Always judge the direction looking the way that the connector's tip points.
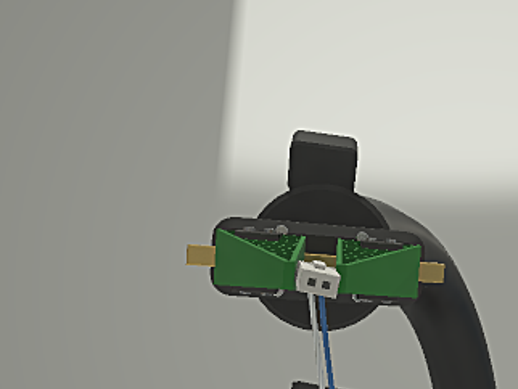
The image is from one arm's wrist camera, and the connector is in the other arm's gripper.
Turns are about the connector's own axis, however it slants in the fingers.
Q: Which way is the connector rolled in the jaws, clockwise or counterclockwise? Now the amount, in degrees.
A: 9° counterclockwise

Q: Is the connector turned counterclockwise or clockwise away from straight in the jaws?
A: counterclockwise
